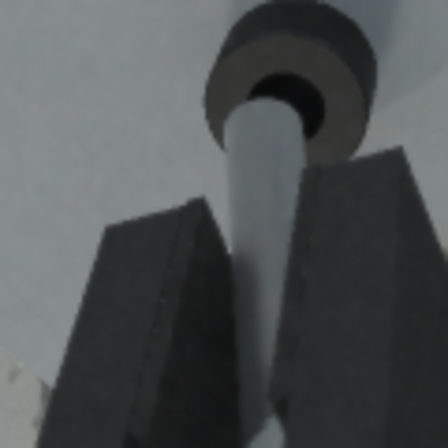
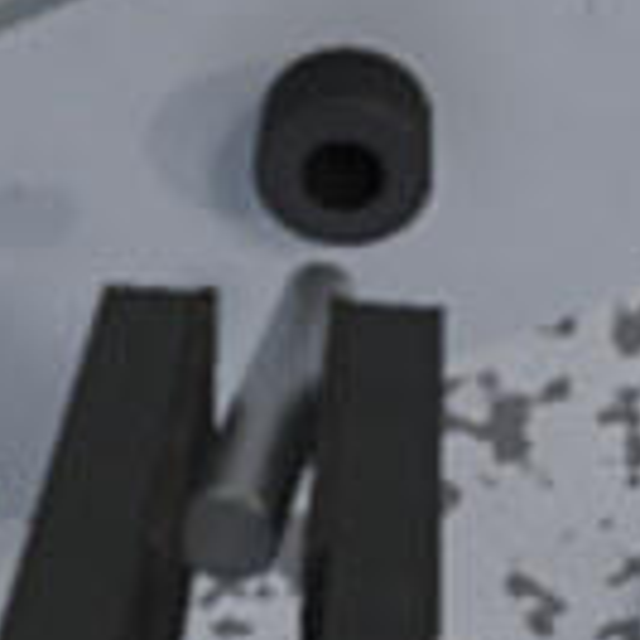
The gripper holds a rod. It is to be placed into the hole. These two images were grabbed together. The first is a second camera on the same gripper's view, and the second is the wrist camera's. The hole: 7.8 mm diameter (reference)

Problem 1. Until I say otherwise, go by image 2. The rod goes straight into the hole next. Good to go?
Not yet. Swing the rod's back end 8° to the right and 14° further from the camera, pivoting on its tip. Move the rod 1.0 mm to the right and 4.0 mm nearer to the camera. Then push it straight in.
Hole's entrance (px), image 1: [285, 109]
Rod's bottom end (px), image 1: [263, 128]
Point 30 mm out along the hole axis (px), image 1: [233, 268]
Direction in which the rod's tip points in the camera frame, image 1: [-0.11, -0.49, 0.87]
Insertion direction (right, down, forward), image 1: [0.10, -0.32, 0.94]
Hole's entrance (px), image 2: [343, 176]
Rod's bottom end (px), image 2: [322, 299]
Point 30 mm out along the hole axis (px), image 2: [328, 403]
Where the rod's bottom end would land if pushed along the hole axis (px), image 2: [329, 211]
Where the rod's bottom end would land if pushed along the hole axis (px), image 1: [283, 70]
